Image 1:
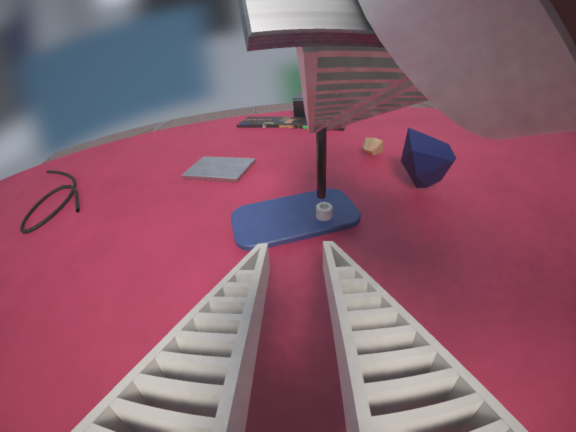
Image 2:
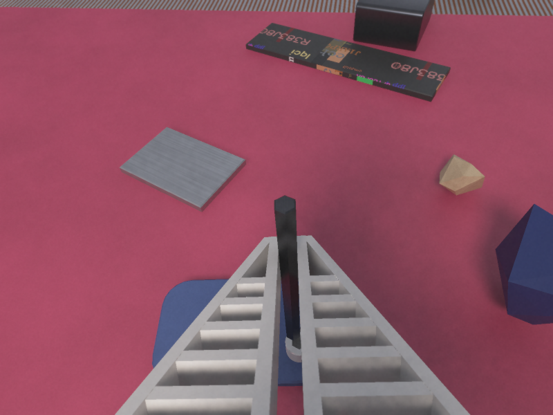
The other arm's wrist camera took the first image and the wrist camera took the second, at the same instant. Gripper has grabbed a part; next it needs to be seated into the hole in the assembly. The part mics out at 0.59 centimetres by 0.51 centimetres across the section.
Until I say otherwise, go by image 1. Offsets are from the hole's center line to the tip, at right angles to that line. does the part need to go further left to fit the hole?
no
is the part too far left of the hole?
yes
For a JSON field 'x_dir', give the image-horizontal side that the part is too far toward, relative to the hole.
left
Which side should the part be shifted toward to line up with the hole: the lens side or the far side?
the far side
